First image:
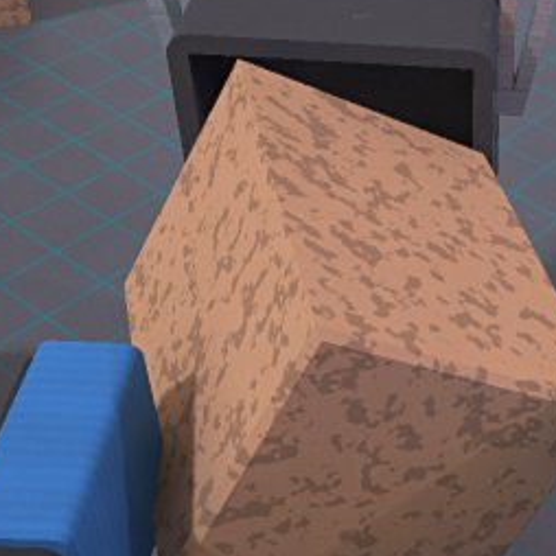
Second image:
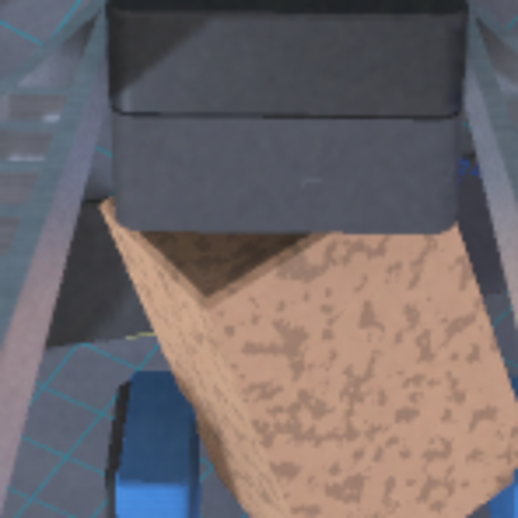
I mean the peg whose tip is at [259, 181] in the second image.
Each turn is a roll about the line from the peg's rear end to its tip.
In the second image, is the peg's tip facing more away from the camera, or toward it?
Toward
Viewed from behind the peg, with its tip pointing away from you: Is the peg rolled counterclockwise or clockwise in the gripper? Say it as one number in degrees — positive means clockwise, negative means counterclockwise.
29.9
